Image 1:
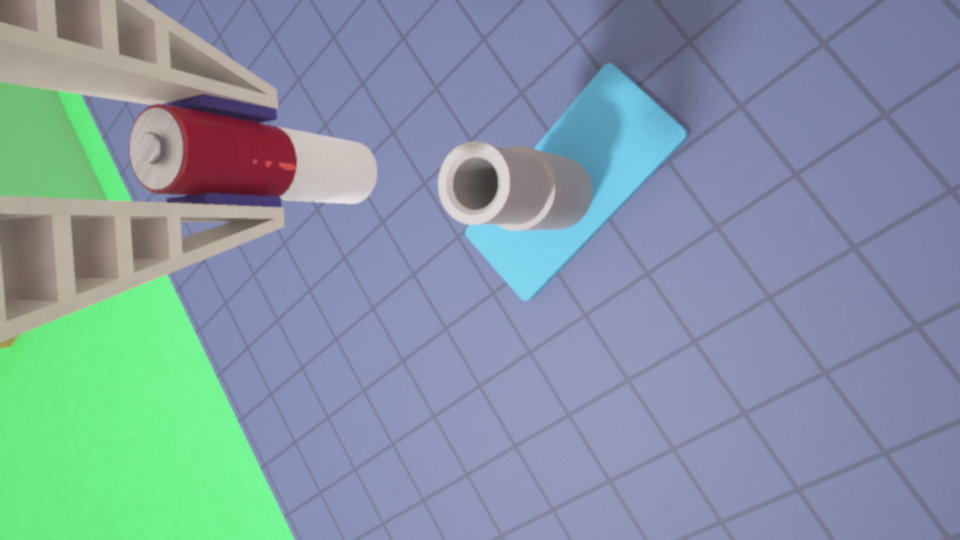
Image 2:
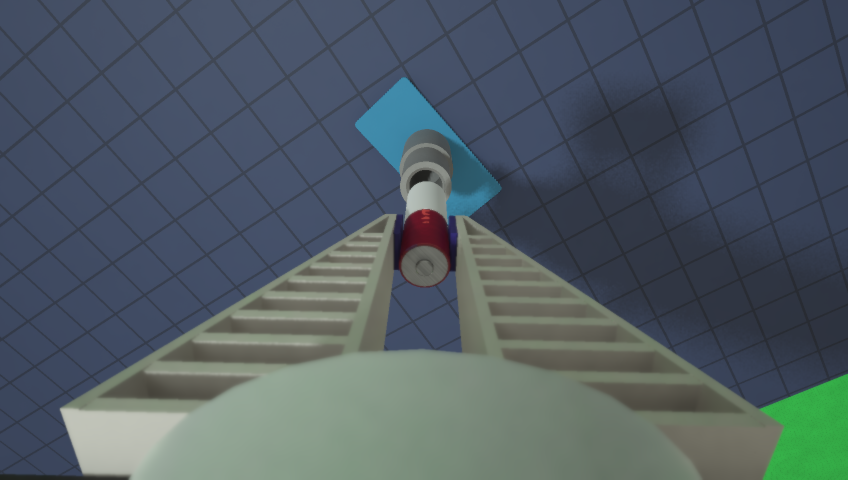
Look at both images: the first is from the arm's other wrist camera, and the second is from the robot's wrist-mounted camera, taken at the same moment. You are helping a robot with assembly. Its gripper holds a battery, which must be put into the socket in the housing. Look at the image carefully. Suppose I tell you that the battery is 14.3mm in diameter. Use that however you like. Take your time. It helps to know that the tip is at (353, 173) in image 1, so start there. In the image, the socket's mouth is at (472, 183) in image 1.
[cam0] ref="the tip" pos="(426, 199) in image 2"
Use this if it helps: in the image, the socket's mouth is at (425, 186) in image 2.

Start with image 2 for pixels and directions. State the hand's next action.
Tilt the battery's back end 3° toward the camera, pivoting on its tip. Move the battery 8.5 mm away from the camera. Then slide it straight in.
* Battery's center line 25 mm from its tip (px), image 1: (273, 163)
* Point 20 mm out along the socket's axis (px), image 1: (434, 178)
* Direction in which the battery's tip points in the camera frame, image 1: [0.44, -0.07, 0.89]
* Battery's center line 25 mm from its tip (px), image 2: (425, 227)
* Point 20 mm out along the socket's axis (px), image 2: (425, 201)
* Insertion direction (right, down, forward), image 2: [0.01, -0.41, 0.91]
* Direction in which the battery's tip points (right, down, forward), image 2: [0.02, -0.45, 0.89]
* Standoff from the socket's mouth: 41.8 mm
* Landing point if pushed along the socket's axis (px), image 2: (427, 169)
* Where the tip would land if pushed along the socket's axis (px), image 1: (447, 183)

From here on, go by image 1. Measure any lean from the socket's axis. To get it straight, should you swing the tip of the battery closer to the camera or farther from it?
closer
